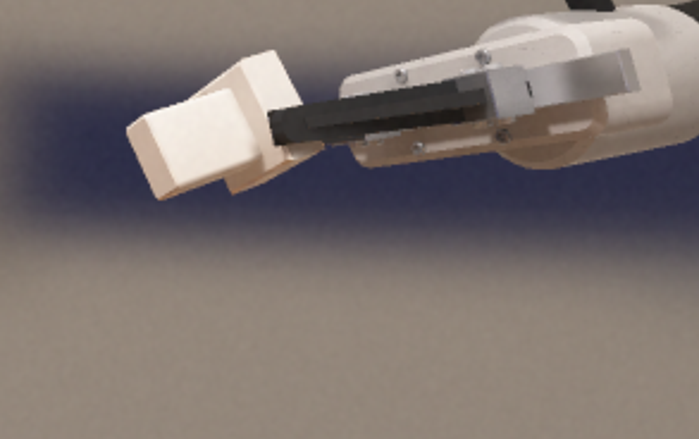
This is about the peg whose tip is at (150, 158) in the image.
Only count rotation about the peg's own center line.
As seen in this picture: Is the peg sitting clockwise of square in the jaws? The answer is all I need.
No
